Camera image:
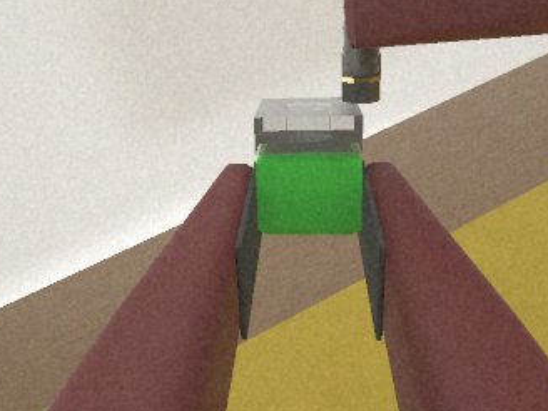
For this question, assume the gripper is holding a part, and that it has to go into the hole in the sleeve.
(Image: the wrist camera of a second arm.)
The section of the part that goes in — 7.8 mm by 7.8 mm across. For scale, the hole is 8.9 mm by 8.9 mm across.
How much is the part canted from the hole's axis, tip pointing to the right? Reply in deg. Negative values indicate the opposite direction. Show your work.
Tip at [360, 99]
10 mm back along its center line: [360, 51]
If it were straight, that would be at [360, 51]
The difference has a component of 0.1 px to the left
At about 4.97 px/mm, that's 0.1 / 4.97 = 0.0 mm
Its back end leans asin(0.0 / 10) = 0° that way
=> 0

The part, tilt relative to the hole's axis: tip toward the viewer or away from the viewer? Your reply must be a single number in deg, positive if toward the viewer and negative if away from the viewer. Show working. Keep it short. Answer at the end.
If it were straight, the part would be seen about 80° from end-on
It's seen about 77° from end-on
Its back end leans 80 - 77 = 3° toward the viewer, so its tip points away from the viewer
=> -3
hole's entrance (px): [307, 106]
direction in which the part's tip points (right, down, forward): [0.04, 0.95, 0.31]
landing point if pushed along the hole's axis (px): [360, 104]
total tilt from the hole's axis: 3°
